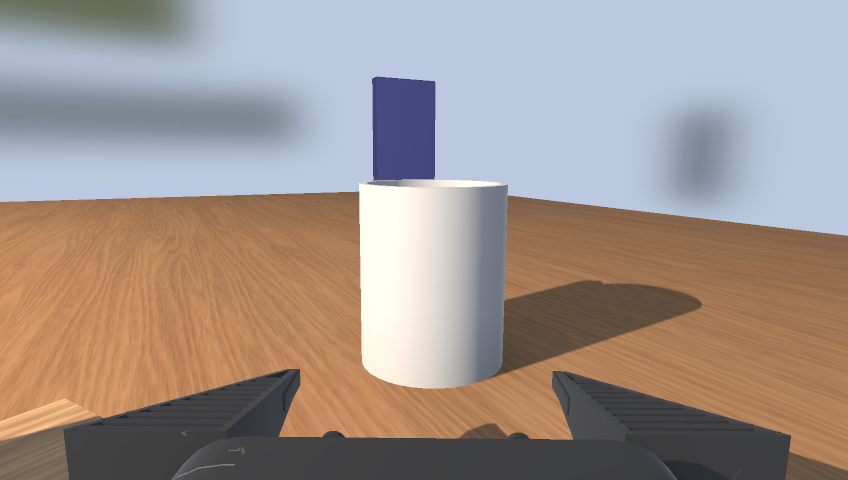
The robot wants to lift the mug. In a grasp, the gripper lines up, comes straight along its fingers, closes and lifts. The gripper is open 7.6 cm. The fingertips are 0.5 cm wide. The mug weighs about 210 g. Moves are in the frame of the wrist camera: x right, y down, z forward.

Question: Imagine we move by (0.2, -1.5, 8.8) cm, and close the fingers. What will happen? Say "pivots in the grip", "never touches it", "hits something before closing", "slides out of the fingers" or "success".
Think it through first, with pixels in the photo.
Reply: Open fingertips: (349, 294) and (509, 296)
Their height above the table: 4.1 cm
Way in: clear.
The fingers overlap it by 1.3 cm from their tips.
They meet a corner or a slope.
That's too steep for friction to hold.
Answer: slides out of the fingers

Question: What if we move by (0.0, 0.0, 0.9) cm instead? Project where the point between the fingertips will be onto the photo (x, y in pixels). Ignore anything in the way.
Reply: (425, 370)

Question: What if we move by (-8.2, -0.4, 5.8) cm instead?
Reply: (229, 329)

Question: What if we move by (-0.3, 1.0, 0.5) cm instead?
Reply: (416, 406)

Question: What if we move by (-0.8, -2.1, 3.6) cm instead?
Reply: (405, 295)

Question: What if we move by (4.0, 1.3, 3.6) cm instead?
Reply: (531, 387)

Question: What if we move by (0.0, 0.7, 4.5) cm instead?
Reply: (425, 363)

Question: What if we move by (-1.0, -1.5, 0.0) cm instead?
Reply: (391, 329)
